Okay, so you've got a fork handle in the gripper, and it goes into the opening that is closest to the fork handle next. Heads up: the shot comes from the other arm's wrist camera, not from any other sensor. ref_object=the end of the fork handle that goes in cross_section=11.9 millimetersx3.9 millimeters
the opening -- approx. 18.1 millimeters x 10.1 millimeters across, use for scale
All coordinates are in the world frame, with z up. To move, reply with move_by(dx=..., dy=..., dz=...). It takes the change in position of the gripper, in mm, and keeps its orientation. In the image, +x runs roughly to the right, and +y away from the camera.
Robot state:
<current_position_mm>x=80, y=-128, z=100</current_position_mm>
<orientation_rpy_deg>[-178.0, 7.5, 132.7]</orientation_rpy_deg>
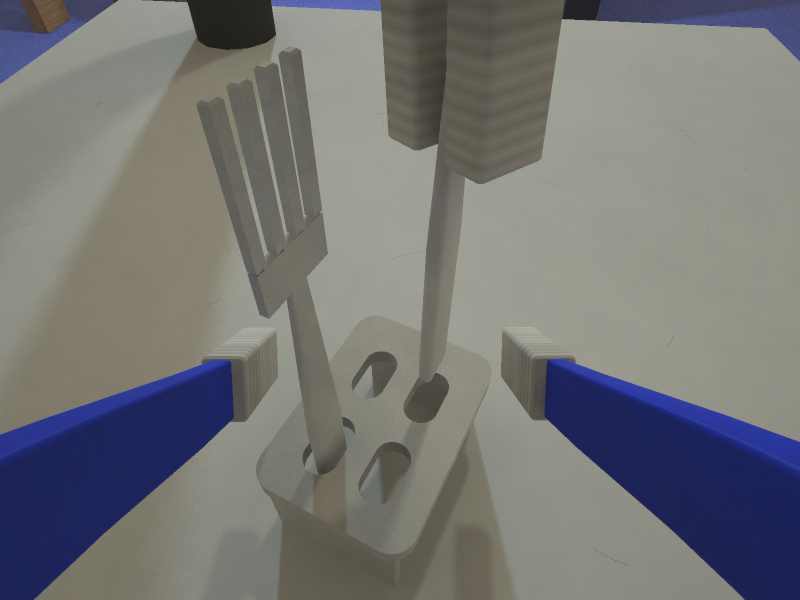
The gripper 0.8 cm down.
move_by(dx=0, dy=0, dz=-8)
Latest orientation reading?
[-178.0, 7.5, 132.7]
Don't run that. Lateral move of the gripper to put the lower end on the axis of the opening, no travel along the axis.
move_by(dx=-1, dy=0, dz=0)
